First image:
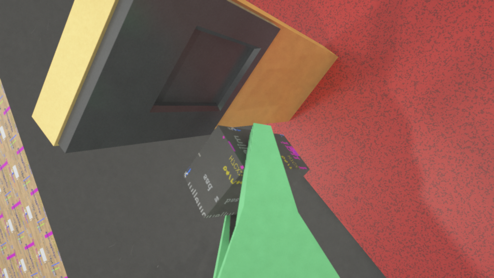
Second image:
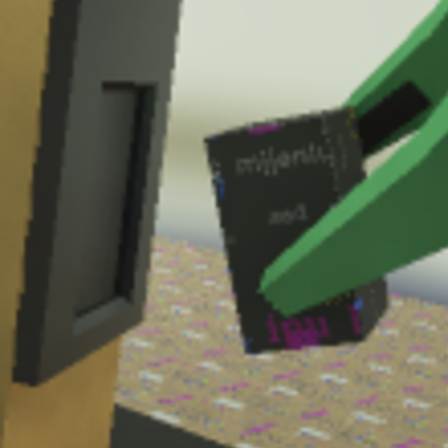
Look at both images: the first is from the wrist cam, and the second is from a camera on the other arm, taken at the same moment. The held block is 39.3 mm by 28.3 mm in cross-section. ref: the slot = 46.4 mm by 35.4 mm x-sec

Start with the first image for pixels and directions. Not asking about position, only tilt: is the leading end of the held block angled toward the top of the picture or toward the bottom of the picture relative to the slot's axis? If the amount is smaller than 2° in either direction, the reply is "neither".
Up
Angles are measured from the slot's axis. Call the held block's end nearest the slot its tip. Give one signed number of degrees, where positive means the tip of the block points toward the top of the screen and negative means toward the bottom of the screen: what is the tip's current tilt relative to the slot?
10
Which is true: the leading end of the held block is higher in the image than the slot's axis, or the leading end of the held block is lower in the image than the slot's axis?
Lower
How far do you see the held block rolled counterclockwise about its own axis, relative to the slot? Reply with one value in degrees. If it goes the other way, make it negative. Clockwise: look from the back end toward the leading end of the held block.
+3
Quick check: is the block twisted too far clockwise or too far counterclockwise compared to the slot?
counterclockwise
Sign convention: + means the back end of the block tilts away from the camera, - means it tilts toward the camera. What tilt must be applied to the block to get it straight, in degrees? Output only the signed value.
+15
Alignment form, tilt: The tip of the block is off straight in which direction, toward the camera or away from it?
The tip is off straight by 15° away from the camera.
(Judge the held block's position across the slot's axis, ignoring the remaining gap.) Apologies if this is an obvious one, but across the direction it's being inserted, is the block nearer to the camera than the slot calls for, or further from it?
further
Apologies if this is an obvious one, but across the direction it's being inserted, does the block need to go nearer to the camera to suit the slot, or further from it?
nearer
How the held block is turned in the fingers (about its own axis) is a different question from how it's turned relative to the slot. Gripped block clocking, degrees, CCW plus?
-23°
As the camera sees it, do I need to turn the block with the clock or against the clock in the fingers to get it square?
against
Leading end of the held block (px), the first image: (235, 153)
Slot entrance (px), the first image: (210, 77)
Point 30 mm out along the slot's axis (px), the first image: (257, 120)
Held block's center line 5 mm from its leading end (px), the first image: (241, 161)
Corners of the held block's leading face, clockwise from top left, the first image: (217, 124), (283, 134), (249, 174), (183, 174)
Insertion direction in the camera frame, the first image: [-0.68, -0.66, 0.32]
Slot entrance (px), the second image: (118, 202)
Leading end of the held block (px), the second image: (244, 233)
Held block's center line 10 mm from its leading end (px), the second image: (296, 226)
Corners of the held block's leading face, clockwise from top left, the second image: (203, 137), (245, 124), (281, 319), (244, 355)
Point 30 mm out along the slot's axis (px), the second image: (259, 224)
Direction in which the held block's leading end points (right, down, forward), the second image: [-0.90, 0.16, 0.40]
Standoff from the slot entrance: 31 mm
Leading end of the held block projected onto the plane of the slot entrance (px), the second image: (90, 209)
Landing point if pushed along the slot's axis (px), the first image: (191, 108)
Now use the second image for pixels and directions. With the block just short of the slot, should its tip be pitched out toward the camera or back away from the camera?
Out toward the camera
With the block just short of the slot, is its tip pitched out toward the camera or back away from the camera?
Back away from the camera
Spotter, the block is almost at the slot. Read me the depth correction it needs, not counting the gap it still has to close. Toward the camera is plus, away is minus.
-18 mm
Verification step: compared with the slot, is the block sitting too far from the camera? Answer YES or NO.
NO
